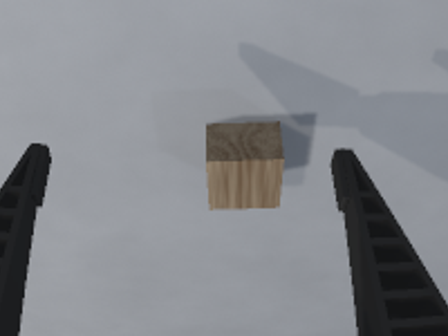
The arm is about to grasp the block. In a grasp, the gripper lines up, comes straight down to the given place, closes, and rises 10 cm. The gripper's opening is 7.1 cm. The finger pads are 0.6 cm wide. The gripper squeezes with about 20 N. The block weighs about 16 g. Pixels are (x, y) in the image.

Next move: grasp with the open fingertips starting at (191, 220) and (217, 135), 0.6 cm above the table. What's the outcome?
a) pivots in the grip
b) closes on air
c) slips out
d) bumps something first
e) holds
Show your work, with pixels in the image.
Way in: a finger hits the block at (224, 163).
Answer: d
